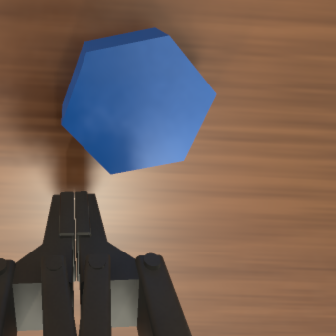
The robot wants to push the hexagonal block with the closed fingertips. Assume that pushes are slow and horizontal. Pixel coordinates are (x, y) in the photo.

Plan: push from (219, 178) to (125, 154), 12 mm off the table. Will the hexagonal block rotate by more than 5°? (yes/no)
yes
